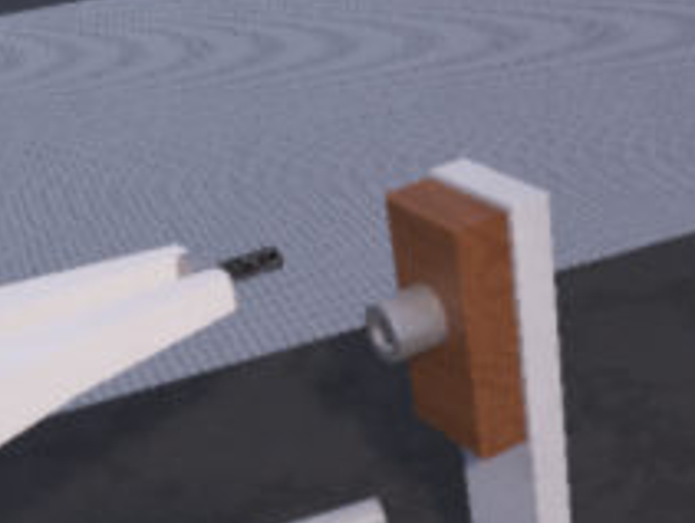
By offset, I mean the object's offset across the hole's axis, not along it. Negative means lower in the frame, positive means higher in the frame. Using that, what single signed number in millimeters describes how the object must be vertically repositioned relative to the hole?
-26 mm
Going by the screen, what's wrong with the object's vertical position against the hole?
It's high
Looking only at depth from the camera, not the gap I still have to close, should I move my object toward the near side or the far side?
Toward the near side.
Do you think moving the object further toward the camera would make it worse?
No
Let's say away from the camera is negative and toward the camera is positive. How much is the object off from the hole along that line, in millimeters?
-15 mm
